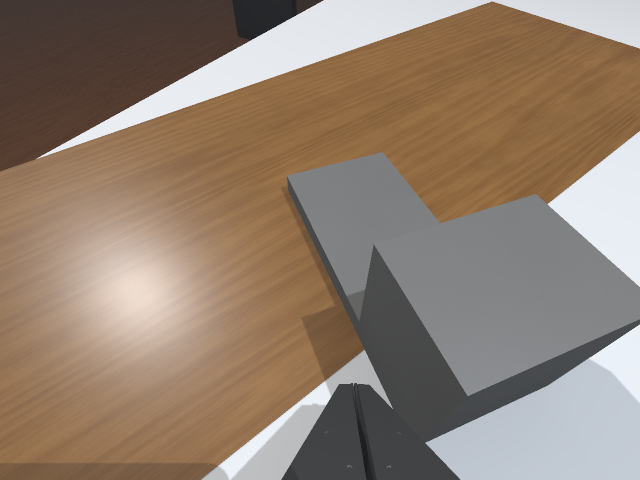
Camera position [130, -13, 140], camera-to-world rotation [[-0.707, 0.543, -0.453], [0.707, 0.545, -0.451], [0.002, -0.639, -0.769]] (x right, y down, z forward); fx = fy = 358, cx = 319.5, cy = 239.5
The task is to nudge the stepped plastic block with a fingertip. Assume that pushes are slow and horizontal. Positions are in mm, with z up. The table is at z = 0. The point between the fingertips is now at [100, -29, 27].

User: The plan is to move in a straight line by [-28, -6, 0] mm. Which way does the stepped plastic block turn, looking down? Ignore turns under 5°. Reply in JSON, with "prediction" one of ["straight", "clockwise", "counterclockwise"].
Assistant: {"prediction": "straight"}

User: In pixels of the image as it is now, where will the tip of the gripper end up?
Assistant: [393, 323]

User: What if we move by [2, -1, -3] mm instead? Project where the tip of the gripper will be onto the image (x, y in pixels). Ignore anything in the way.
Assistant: [346, 403]
